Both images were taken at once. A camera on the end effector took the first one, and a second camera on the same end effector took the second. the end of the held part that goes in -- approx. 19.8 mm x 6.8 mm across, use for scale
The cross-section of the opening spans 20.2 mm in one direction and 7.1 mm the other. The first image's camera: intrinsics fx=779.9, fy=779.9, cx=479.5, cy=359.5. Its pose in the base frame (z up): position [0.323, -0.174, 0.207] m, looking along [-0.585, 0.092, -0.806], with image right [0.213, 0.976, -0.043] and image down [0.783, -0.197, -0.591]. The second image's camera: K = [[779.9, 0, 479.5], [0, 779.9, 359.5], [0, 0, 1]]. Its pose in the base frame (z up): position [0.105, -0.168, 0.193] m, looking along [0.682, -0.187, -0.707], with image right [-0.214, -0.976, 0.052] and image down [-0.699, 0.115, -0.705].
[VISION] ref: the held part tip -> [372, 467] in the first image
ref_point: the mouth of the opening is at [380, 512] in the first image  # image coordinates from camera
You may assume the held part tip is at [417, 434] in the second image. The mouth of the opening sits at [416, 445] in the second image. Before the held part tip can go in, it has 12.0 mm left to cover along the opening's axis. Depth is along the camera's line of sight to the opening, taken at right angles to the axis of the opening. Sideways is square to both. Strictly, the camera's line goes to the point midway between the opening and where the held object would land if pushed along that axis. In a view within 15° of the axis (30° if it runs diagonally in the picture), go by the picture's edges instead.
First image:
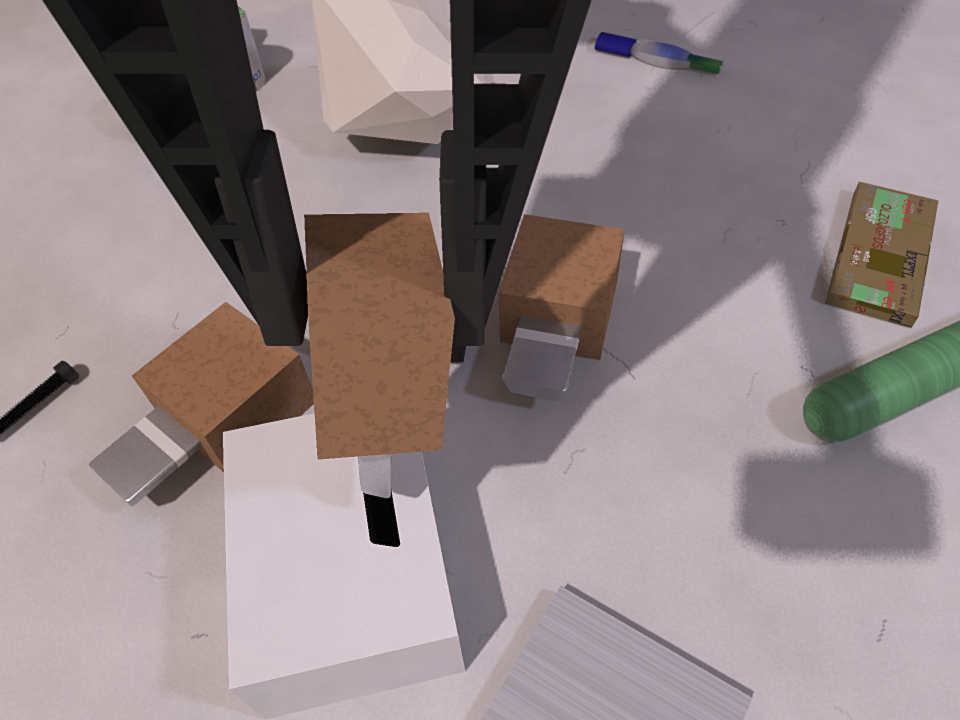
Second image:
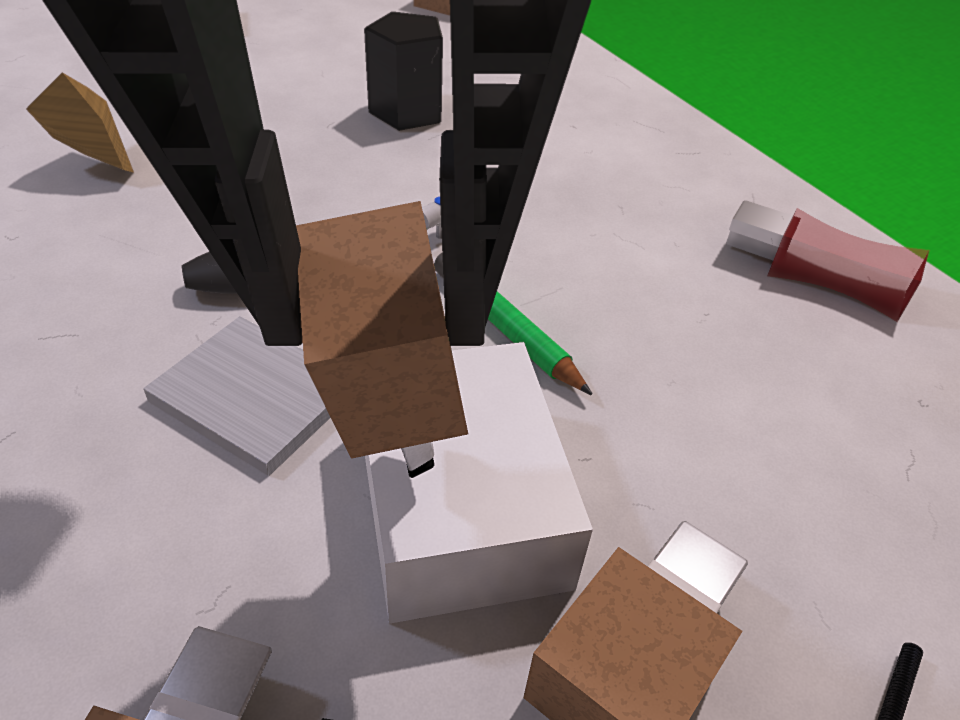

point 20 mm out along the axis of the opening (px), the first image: [367, 474]
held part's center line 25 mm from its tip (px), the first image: [373, 395]
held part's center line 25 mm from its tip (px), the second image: [400, 380]
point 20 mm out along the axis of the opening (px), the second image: [416, 395]
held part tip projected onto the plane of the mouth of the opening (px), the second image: [417, 464]
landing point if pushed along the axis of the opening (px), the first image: [380, 490]
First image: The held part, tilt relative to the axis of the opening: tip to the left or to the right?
left
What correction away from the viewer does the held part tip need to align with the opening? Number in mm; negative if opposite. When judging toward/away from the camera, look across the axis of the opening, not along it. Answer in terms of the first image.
-5.8
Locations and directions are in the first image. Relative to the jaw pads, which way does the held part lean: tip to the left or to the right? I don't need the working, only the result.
left
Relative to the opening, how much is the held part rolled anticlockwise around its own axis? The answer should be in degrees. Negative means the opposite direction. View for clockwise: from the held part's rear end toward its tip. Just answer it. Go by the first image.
-2
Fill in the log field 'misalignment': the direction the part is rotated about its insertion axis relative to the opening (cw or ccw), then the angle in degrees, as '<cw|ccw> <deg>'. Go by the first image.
cw 2
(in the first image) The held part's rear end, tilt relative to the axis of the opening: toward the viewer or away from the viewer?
away
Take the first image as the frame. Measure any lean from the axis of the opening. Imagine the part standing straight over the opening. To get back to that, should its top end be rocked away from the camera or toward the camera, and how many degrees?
Toward the camera, 7 degrees.
